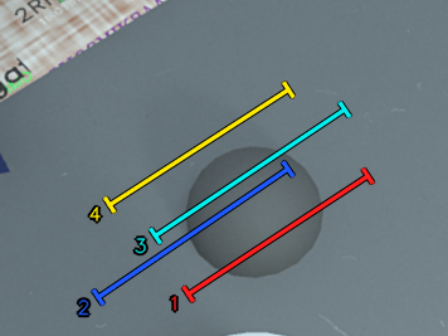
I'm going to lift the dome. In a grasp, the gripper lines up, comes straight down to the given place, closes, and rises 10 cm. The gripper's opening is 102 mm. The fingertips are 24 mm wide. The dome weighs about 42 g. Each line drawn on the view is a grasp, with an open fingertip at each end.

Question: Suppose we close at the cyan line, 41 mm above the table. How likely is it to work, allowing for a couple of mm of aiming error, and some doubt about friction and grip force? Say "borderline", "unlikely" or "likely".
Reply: unlikely
